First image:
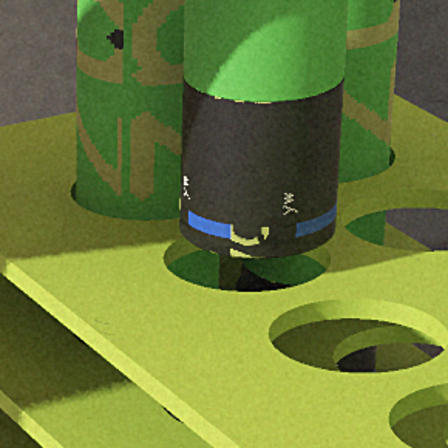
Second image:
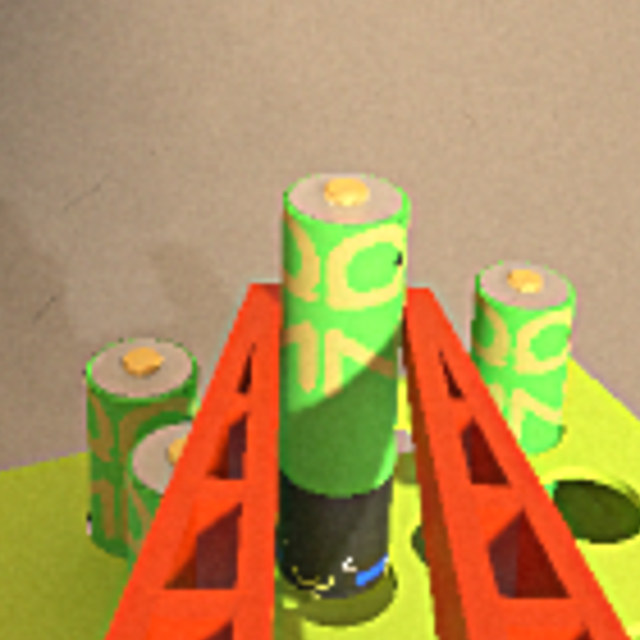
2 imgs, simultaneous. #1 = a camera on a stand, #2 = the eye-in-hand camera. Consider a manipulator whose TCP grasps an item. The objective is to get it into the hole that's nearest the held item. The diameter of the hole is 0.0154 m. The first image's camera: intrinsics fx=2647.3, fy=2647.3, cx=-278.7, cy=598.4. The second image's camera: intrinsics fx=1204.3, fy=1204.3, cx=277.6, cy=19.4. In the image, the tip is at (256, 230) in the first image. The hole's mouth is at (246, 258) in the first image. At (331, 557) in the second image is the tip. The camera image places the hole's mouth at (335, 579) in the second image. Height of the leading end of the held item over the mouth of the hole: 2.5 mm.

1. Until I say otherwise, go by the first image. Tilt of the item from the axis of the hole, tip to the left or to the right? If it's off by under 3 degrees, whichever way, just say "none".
none
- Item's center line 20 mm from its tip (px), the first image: (265, 22)
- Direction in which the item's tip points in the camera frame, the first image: [0.06, 0.86, 0.51]
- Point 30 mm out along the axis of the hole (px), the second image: (344, 373)
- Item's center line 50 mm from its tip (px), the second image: (345, 197)
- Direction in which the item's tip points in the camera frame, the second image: [-0.02, 0.95, 0.31]
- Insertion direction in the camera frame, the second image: [-0.02, 0.95, 0.31]
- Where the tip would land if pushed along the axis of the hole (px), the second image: (330, 573)
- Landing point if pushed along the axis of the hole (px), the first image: (255, 255)
